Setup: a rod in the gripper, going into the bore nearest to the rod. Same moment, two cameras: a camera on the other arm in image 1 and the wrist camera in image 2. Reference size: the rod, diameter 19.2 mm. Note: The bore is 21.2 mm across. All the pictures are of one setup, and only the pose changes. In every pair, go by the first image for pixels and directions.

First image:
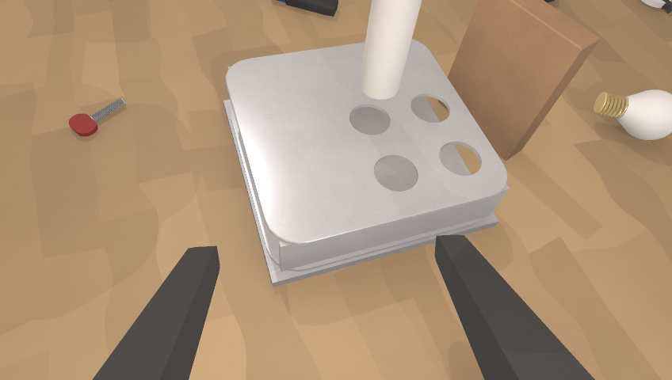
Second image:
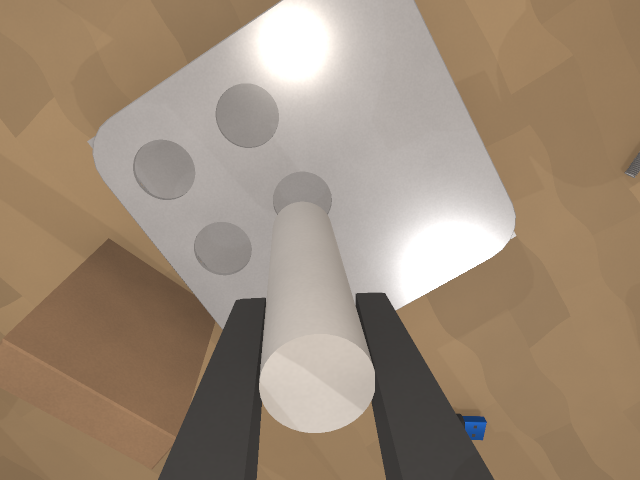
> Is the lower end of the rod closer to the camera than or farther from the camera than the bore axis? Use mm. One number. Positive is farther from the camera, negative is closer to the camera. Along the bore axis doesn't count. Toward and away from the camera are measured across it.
4.6
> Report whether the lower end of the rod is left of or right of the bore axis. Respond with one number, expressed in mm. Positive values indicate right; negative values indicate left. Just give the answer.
0.4

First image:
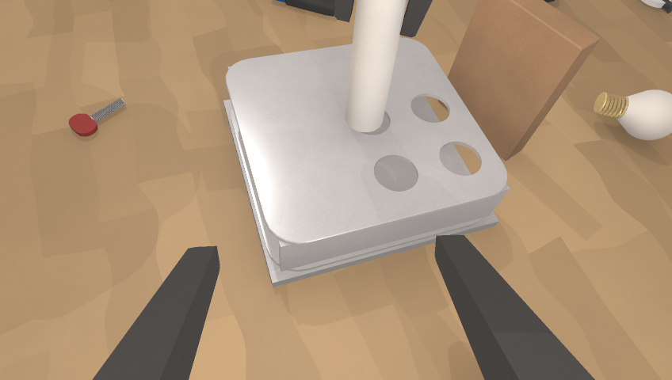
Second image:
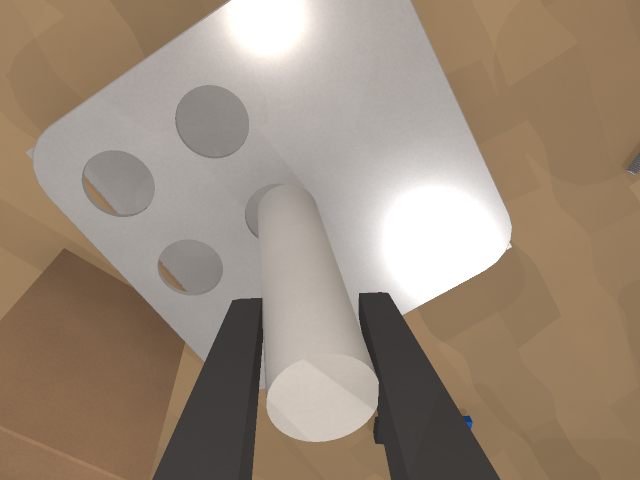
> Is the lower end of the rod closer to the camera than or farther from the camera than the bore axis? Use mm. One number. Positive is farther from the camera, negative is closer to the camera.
-0.7
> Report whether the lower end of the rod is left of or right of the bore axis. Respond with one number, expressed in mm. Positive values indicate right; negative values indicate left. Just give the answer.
-3.1
